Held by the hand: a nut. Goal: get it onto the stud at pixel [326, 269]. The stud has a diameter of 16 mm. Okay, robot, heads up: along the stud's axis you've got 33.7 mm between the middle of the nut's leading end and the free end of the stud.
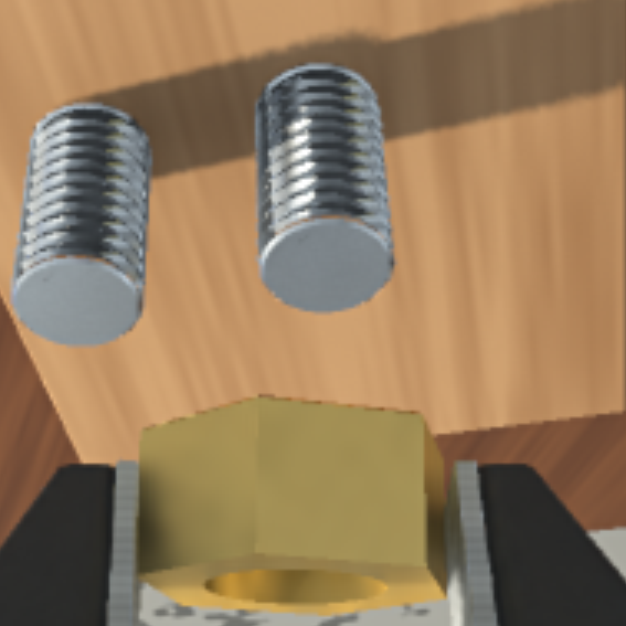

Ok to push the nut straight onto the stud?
Not yet. Swing the nut's tail end 2.7 deg right and 20.8 deg to the near side, pivoting on its leading end. Shift the nut 4.0 mm right and 11.7 mm to the far side. Then slide it straight on.
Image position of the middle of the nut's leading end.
(295, 443)
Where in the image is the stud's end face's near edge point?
(324, 223)
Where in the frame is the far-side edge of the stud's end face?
(328, 312)
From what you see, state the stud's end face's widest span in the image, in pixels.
127 px
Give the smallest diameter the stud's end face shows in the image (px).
88 px
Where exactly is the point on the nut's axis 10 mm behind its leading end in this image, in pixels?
(295, 548)
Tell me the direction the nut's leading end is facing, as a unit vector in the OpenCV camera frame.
[0.02, -0.95, 0.33]
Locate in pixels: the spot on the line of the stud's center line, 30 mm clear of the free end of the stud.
(339, 482)
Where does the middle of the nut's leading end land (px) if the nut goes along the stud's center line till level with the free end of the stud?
(287, 196)
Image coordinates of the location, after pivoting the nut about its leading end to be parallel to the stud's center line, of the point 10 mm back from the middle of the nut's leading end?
(299, 532)
